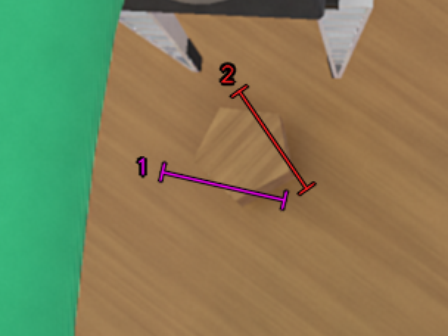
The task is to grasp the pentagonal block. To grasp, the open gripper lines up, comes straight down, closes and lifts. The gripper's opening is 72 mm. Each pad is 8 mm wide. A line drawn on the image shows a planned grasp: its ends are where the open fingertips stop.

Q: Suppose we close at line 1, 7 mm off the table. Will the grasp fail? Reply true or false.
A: true
